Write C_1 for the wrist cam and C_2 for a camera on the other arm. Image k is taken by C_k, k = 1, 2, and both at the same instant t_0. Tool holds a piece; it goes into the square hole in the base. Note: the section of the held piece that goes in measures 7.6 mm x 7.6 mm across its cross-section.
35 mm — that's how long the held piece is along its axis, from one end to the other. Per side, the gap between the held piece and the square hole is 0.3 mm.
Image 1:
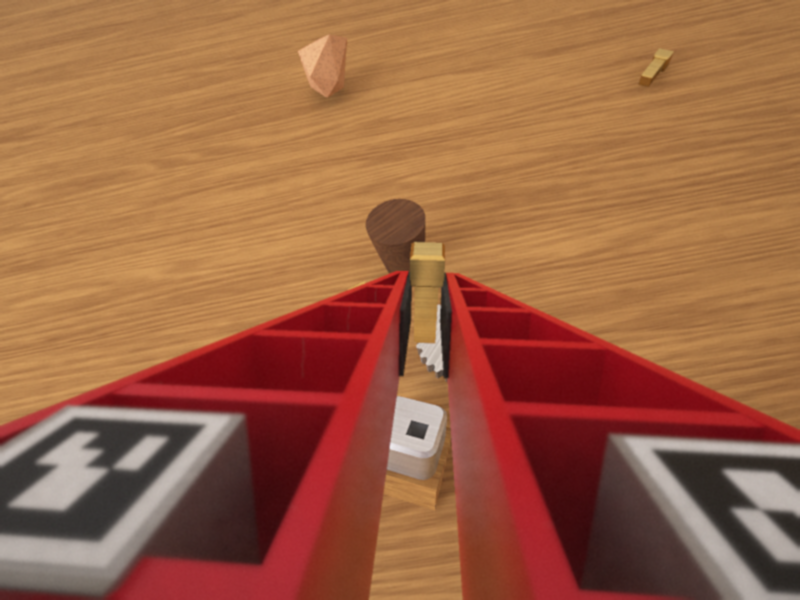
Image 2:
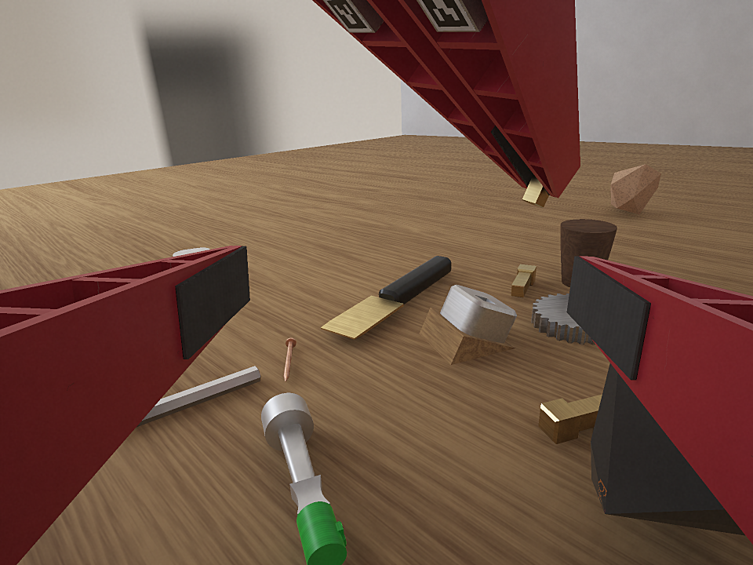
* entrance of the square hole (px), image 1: (417, 429)
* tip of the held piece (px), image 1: (424, 337)
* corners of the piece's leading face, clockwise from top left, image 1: (415, 330), (434, 331), (434, 343), (415, 342)
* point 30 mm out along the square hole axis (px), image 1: (418, 379)
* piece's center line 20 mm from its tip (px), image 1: (426, 290)
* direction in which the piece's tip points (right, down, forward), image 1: [0.01, 0.82, 0.57]
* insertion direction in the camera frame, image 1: [0.01, 0.82, 0.57]
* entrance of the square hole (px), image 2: (485, 299)
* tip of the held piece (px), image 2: (532, 204)
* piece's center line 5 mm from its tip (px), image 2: (537, 194)
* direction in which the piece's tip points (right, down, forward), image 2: [-0.36, 0.91, 0.21]
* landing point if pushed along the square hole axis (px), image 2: (488, 301)
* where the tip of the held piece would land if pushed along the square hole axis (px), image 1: (421, 429)
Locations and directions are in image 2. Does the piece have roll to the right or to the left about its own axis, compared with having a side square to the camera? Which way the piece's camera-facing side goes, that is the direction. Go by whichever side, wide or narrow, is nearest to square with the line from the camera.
left
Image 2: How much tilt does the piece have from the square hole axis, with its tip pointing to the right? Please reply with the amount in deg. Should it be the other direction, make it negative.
0
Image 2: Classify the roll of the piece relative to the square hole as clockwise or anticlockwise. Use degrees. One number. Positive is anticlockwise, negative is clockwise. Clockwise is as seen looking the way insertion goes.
15
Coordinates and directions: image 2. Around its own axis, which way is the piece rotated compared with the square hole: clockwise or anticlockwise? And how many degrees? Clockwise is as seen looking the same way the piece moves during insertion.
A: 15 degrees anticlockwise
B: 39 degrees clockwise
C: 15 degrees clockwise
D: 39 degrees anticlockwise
A
